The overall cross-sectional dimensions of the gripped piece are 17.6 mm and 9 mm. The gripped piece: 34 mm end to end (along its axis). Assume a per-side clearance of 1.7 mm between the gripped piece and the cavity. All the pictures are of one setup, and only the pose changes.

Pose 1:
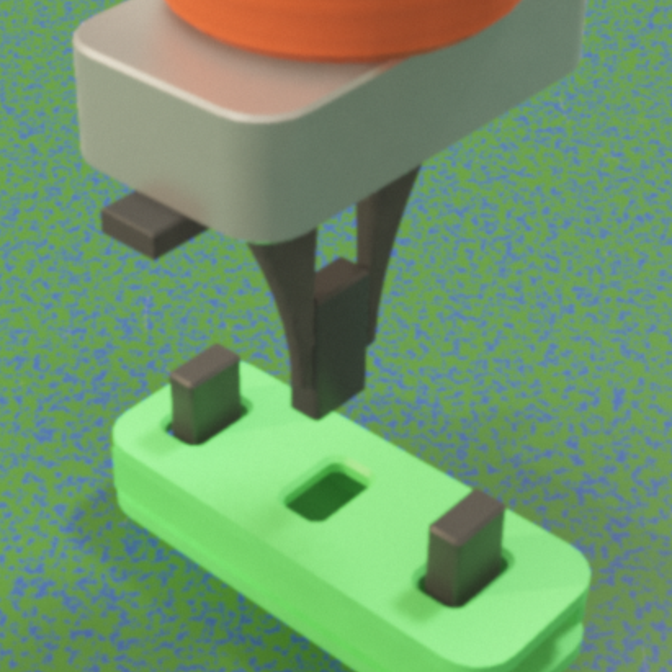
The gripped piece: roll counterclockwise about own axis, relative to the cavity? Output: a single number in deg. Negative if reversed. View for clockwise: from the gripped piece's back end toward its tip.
0
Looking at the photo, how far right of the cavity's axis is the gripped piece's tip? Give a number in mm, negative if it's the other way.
-0.1
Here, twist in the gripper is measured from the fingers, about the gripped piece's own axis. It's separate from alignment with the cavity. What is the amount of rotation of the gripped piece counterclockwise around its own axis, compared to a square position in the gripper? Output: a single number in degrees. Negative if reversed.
0
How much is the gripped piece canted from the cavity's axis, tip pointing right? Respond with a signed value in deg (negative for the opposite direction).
0
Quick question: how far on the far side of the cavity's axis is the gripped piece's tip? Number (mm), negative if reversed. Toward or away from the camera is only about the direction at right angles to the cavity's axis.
0.1
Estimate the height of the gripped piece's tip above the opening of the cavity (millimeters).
26.4 mm

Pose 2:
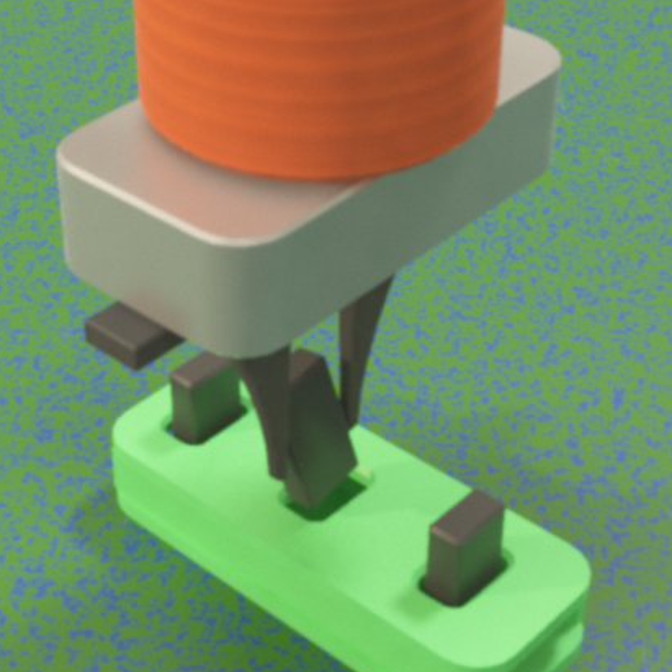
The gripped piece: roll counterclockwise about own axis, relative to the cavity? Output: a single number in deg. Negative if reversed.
-1
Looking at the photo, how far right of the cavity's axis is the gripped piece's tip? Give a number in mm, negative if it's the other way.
-0.6
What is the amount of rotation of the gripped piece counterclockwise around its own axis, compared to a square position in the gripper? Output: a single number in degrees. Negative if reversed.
-2
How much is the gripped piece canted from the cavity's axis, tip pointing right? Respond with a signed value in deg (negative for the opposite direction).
15
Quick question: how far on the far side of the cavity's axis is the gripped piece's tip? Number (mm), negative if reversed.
-3.1
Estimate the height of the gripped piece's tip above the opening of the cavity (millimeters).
4.4 mm
